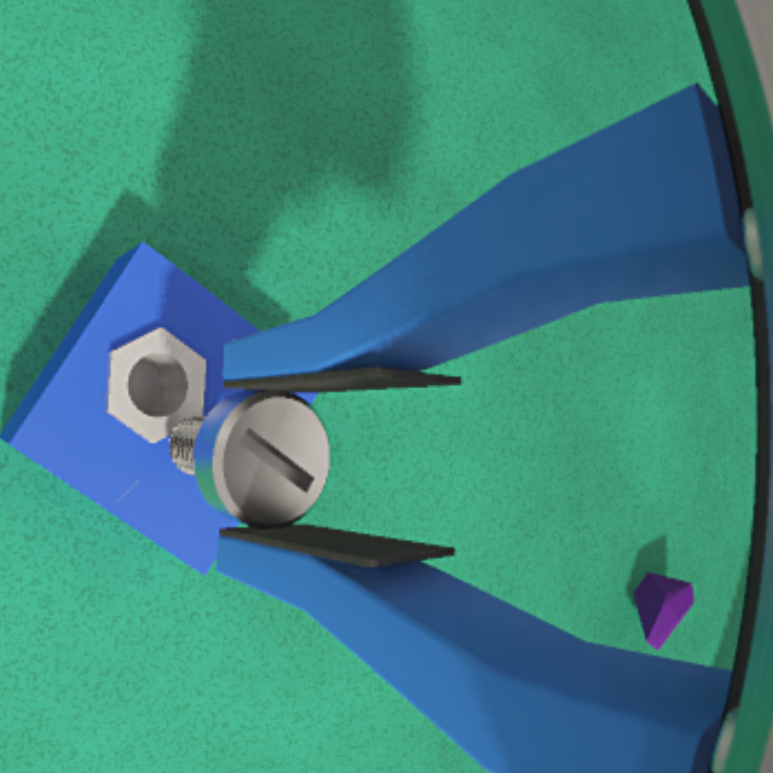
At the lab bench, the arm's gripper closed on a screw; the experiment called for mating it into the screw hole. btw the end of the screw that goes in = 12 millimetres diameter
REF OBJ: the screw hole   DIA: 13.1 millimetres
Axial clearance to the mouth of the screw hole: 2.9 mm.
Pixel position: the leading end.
(194, 445)
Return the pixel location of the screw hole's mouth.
(158, 385)
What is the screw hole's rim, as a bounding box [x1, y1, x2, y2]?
[127, 353, 187, 417]
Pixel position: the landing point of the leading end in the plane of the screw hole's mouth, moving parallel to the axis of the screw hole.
(189, 444)
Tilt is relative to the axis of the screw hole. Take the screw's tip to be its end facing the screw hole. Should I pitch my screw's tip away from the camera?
Yes.
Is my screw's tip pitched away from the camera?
No.
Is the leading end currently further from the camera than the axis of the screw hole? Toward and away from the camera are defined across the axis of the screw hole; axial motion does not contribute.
Yes
